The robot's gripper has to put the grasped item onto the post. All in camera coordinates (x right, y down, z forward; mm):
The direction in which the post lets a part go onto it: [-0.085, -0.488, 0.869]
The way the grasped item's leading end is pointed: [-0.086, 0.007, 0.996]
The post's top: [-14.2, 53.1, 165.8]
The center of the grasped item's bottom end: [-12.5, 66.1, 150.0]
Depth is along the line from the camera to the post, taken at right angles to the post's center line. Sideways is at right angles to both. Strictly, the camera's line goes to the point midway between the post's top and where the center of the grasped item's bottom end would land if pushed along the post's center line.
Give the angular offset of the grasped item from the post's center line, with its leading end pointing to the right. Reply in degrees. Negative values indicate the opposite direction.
0
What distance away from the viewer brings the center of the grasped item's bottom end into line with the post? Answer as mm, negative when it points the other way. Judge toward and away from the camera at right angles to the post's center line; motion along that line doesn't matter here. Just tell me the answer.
-3.6
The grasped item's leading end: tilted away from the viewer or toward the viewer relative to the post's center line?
away
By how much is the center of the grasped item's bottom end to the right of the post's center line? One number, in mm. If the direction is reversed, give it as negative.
0.2
